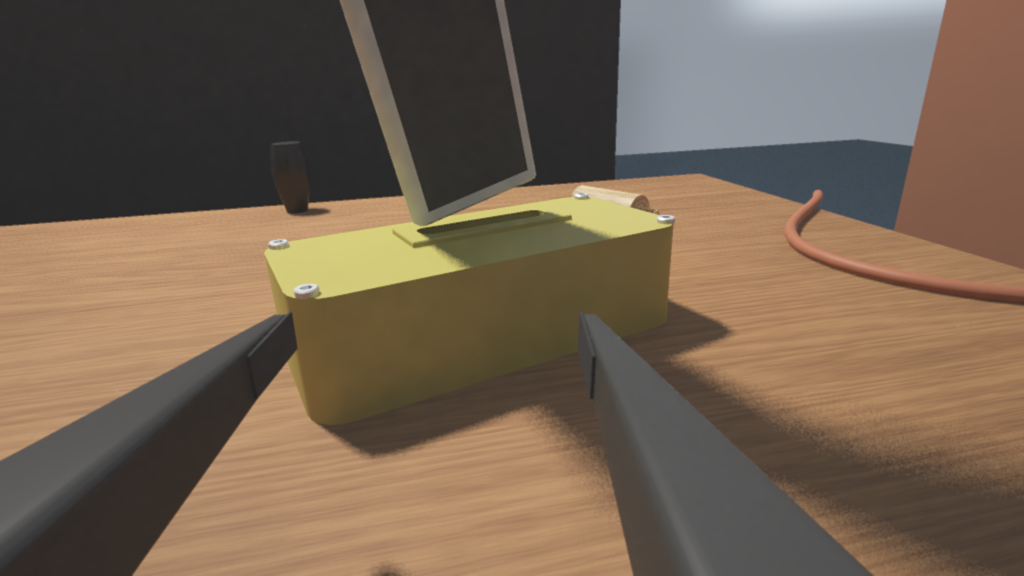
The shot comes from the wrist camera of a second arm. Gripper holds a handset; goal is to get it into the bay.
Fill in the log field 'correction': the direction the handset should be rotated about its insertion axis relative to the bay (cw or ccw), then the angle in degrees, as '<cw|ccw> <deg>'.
cw 2
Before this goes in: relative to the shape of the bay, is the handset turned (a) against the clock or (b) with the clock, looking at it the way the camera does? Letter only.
a
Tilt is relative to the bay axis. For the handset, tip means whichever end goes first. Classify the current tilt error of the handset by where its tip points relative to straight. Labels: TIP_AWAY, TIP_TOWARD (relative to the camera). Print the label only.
TIP_AWAY
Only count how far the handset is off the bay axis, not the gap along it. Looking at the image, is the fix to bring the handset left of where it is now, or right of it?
The fix is to bring it right.
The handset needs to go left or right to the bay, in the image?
Right
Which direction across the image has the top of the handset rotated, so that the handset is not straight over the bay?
Left
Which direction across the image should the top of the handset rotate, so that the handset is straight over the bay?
Right
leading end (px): (476, 199)
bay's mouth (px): (484, 221)
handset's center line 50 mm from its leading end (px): (442, 62)
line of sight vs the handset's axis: 68 degrees
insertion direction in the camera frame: [0.03, 0.93, 0.36]
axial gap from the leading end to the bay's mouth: 8 mm
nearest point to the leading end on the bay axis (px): (483, 200)
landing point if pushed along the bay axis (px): (478, 220)
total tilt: 15 degrees
